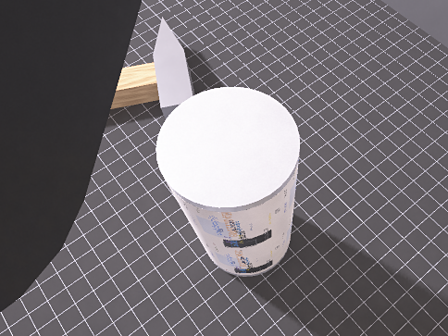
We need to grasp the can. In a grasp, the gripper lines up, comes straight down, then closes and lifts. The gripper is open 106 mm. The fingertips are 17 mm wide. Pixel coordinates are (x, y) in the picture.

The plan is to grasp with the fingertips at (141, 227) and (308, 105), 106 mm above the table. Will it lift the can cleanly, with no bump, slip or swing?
Yes
